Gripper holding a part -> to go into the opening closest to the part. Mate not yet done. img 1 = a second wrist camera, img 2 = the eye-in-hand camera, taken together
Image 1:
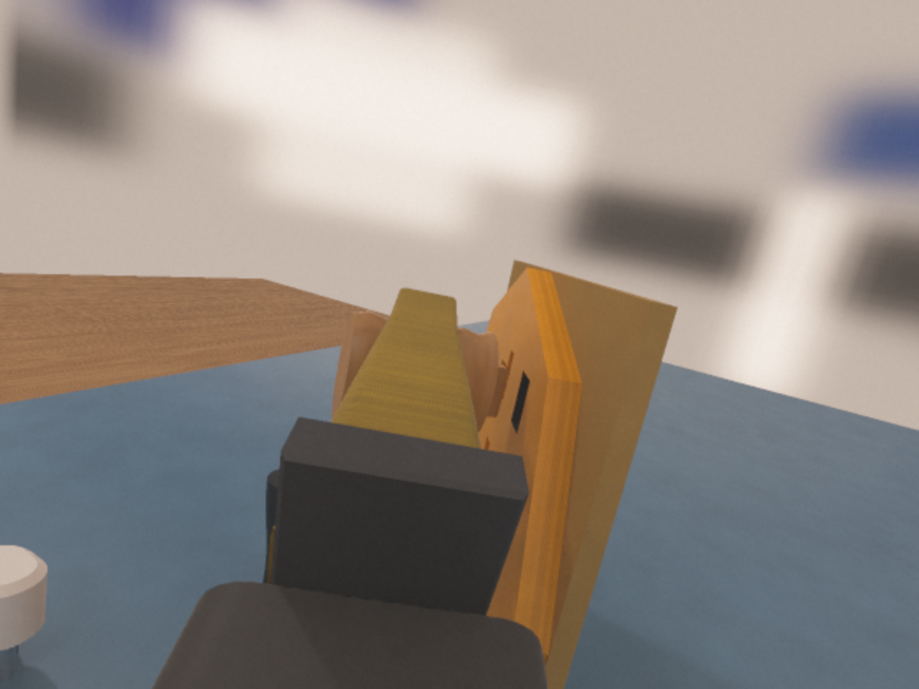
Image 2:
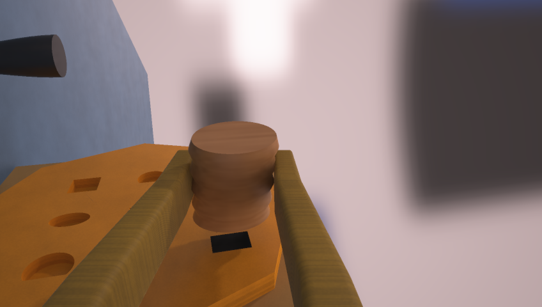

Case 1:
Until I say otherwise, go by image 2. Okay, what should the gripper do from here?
Tilt the part's rear end 3° to the left and 15° further from the camera, pivoting on its tip. Shift the part 1 mm to the left and 6 mm nearer to the camera. Then push it straight in.

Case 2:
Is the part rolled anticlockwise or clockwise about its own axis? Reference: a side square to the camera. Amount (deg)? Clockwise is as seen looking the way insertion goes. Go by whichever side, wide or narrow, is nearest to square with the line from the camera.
11° anticlockwise

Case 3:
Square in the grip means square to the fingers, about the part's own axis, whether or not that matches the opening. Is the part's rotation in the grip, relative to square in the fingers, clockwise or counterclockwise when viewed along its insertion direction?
Counterclockwise

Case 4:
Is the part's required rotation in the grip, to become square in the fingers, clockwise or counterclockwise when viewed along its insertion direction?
Clockwise
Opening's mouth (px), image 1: [520, 401]
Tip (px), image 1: [497, 387]
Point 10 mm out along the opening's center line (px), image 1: [491, 396]
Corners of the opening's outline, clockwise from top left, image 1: [523, 370], [530, 380], [516, 435], [510, 421]
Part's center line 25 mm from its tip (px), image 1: [429, 378]
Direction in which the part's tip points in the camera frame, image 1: [0.92, 0.15, 0.36]
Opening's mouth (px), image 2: [230, 241]
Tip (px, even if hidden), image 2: [231, 221]
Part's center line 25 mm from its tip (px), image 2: [233, 186]
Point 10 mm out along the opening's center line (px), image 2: [229, 225]
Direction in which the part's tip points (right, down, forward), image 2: [-0.09, 0.76, 0.64]
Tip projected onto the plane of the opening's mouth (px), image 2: [232, 233]
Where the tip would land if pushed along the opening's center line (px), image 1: [518, 391]
